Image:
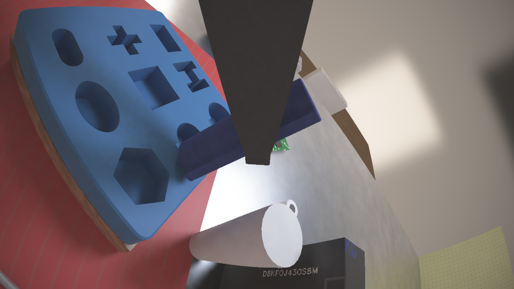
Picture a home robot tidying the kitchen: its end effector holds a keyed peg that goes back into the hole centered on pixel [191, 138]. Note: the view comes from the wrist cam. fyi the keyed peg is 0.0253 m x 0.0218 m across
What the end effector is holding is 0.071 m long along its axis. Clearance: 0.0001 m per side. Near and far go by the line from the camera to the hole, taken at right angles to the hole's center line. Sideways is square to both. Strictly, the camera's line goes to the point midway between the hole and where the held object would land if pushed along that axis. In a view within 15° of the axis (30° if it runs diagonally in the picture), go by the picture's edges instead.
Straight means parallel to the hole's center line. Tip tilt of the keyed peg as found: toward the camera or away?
As found, the tip is tilted 7° toward the camera.
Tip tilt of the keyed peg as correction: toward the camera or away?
As correction, the tip should be tilted 7° away from the camera.
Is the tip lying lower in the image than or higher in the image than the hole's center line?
Lower
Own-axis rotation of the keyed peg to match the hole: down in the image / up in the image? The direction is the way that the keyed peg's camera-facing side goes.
Up
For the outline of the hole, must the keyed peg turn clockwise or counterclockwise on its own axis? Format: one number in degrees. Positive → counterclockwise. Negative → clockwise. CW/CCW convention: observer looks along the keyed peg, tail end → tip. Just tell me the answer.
-22
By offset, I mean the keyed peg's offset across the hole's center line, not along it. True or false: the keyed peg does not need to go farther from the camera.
False
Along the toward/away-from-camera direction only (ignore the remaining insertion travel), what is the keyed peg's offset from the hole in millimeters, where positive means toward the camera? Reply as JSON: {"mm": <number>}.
{"mm": 13.8}
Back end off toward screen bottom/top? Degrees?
Toward screen bottom, 6°
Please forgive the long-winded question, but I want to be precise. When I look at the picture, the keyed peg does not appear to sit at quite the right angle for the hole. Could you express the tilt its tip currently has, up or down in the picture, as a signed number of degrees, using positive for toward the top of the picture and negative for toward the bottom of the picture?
+6°
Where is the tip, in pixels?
x=191, y=159
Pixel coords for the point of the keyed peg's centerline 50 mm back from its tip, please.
x=270, y=119
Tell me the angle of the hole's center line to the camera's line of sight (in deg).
50°
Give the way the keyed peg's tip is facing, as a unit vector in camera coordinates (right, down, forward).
[-0.86, 0.41, 0.32]
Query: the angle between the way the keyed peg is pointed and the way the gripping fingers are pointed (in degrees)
59°
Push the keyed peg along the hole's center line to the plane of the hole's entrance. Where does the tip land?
x=188, y=161
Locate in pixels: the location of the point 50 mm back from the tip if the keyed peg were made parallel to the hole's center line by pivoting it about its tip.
x=262, y=112
